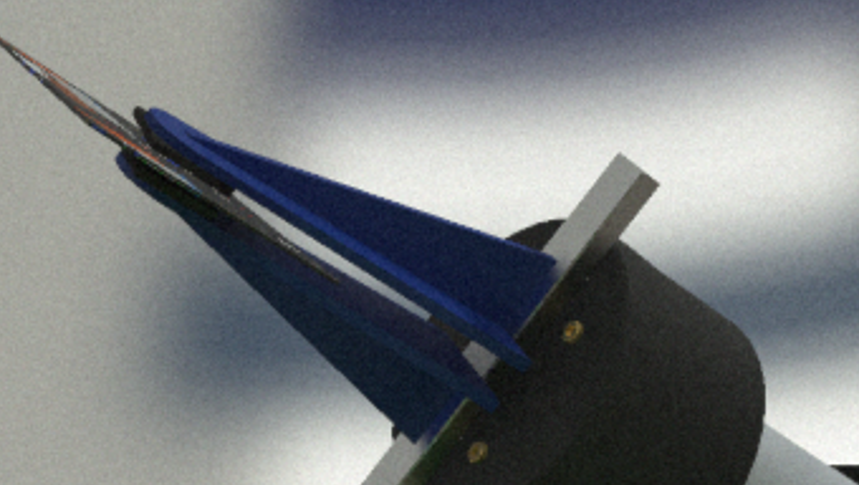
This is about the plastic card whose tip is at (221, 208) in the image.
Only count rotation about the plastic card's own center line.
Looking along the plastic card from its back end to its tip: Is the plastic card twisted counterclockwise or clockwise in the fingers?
Counterclockwise

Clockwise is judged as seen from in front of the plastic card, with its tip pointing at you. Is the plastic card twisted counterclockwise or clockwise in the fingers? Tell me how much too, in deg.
Clockwise, 1.6°
